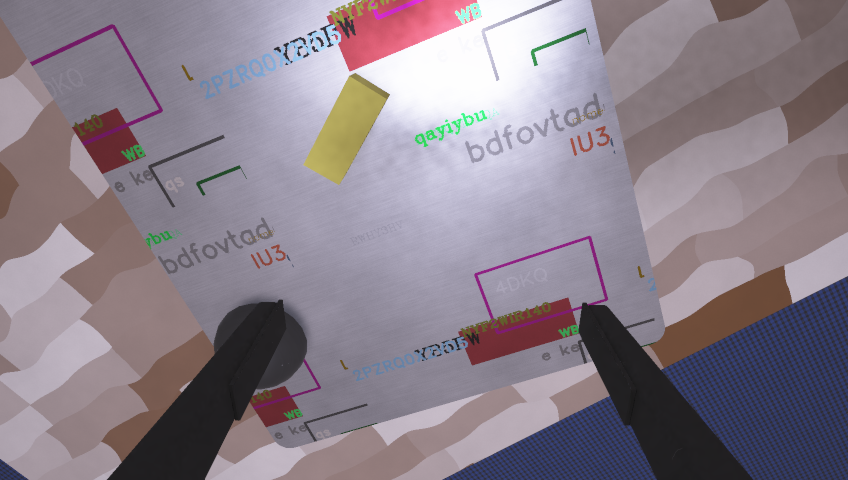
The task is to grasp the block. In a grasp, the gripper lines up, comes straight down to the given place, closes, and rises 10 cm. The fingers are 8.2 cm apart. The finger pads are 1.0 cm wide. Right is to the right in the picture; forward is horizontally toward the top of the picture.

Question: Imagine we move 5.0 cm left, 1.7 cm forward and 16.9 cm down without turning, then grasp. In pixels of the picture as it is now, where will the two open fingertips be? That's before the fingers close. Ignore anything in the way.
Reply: (277, 137) and (416, 138)

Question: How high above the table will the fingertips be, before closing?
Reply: 1.4 cm

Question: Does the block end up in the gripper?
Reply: Yes.

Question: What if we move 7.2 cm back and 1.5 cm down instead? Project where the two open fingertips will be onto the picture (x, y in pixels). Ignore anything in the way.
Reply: (318, 462) and (544, 465)

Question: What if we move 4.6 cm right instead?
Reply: (450, 315) and (748, 318)

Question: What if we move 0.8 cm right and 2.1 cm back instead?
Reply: (318, 375) and (597, 378)
